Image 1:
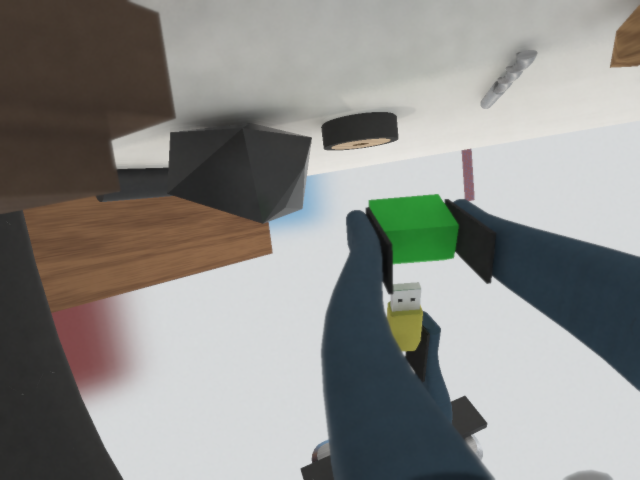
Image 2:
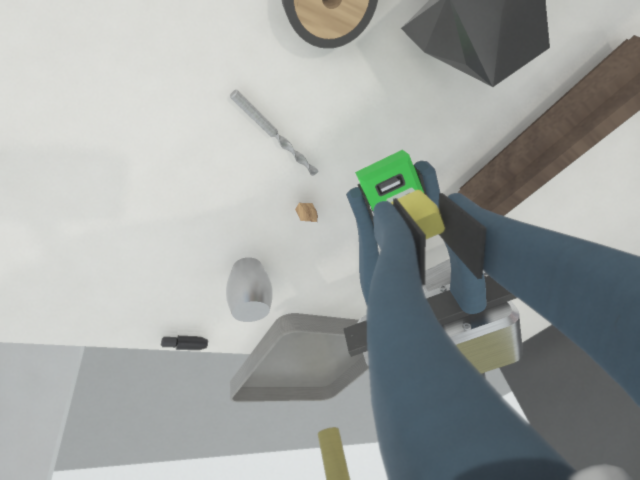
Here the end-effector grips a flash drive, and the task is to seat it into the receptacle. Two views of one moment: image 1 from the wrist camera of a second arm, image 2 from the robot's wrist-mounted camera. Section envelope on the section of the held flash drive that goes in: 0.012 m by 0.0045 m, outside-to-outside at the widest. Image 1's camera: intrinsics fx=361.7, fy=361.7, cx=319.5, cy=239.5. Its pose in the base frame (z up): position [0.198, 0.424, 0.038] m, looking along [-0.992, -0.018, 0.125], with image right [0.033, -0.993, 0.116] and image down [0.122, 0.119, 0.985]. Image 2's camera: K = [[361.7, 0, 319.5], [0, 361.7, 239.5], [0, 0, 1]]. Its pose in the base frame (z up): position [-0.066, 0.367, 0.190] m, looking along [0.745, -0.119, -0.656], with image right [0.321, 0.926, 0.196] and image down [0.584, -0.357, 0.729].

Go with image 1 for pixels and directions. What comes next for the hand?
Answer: It's lined up and straight, so guide it straight in.
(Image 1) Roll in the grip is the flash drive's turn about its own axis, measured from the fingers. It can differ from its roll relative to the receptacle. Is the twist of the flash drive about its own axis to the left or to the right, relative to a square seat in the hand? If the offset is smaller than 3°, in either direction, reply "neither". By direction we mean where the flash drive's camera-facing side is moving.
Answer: left
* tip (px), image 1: [406, 286]
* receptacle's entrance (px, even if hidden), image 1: [408, 244]
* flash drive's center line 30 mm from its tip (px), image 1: [403, 335]
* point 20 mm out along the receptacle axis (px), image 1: [406, 284]
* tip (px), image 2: [400, 197]
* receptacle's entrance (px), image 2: [390, 185]
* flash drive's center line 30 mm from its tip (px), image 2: [421, 221]
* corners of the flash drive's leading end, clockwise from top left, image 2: [386, 199], [412, 187], [415, 196], [389, 208]
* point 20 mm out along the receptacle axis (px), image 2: [400, 196]
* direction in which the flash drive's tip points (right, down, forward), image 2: [-0.04, -0.40, 0.92]
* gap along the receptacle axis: 21.0 mm
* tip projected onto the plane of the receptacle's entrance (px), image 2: [390, 185]
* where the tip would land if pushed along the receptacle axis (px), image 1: [408, 244]
